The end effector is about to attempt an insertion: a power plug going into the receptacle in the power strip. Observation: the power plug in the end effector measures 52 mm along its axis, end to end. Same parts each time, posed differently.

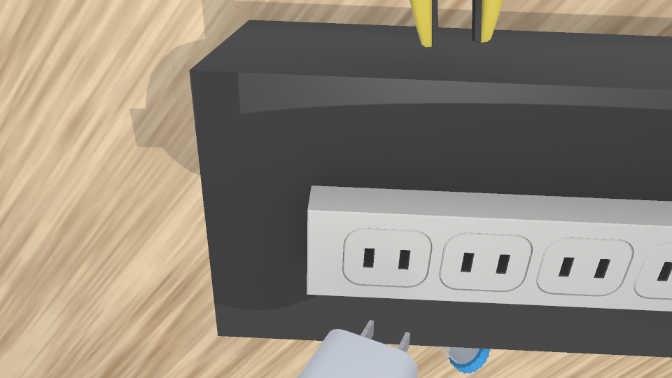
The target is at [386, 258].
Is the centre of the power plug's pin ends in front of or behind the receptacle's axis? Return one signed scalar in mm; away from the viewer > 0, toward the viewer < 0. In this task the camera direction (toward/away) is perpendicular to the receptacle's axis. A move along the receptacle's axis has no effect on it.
14.6

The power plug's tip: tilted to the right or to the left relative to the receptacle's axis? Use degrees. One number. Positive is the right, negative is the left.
24

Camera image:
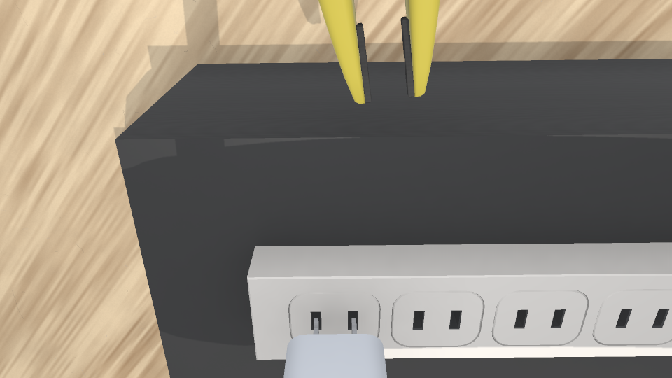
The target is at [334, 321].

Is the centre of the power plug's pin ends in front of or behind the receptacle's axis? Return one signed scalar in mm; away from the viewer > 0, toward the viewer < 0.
0.0

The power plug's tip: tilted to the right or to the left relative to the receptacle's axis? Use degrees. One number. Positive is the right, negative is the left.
0

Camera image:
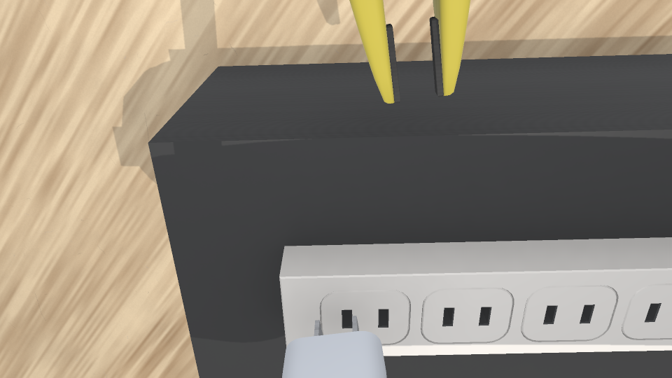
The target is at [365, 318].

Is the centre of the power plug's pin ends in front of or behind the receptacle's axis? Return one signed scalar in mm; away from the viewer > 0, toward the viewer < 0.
-1.3

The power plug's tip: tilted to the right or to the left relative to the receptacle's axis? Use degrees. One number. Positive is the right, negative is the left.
1

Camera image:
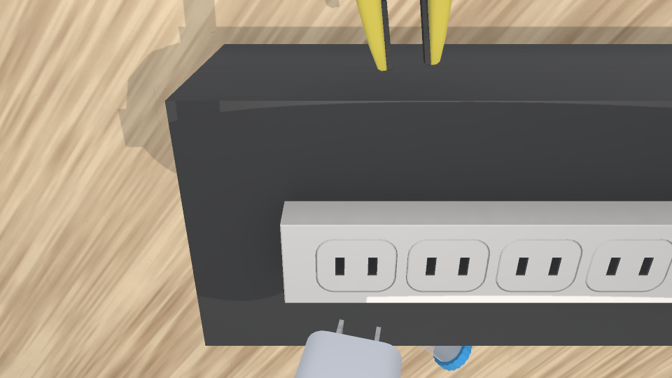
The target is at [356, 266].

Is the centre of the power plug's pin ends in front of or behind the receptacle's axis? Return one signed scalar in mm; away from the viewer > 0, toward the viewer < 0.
6.0

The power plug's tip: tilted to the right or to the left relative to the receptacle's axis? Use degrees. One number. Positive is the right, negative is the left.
10

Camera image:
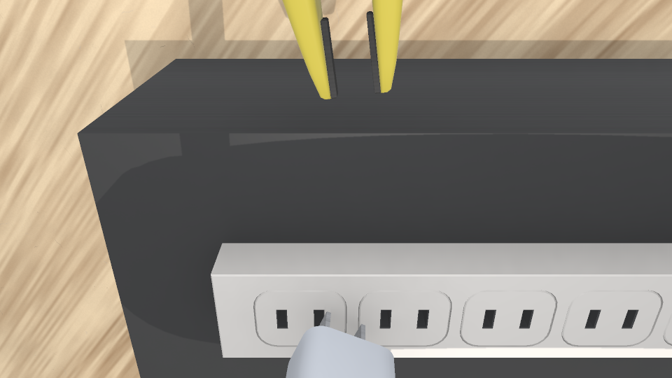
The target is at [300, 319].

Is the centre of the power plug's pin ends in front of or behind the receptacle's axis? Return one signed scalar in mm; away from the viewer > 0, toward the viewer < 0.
1.0

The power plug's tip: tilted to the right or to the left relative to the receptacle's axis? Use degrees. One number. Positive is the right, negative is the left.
3

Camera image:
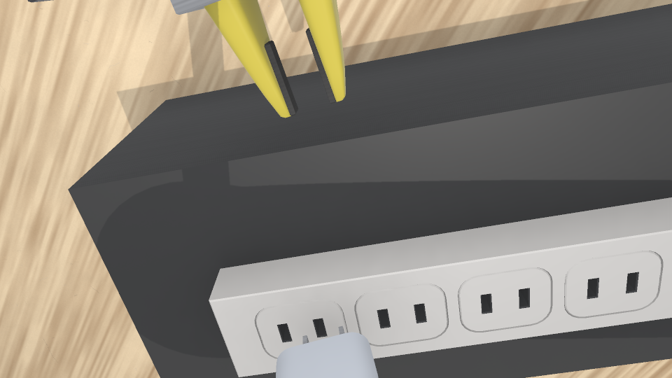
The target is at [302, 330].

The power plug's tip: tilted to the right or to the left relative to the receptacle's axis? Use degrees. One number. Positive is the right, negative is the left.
-4

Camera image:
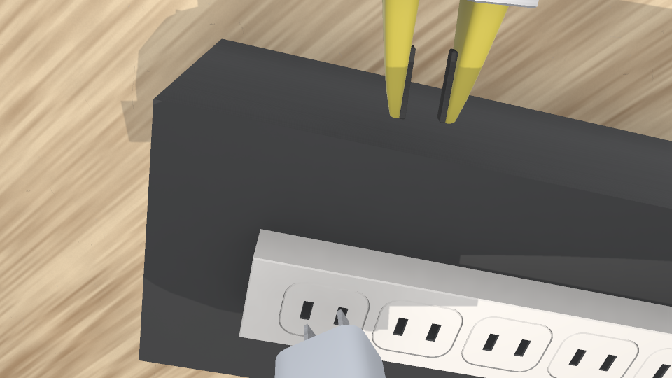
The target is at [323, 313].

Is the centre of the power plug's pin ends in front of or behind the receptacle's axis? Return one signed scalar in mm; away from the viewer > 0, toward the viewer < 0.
-4.7

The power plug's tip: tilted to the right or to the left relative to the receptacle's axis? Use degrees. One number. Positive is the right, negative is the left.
-4

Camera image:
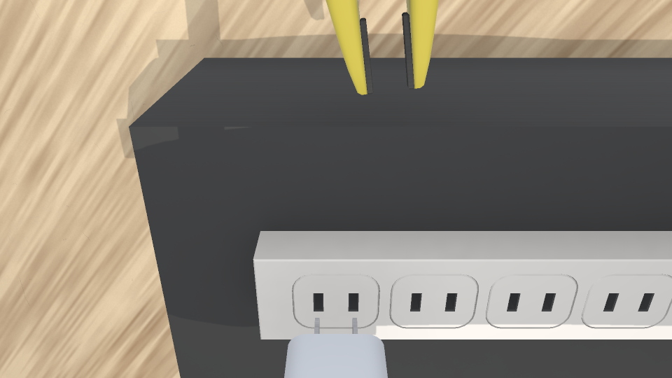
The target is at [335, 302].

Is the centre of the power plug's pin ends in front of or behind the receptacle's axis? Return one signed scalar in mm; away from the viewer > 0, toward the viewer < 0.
0.0

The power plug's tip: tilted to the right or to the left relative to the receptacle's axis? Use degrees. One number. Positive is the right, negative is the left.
0
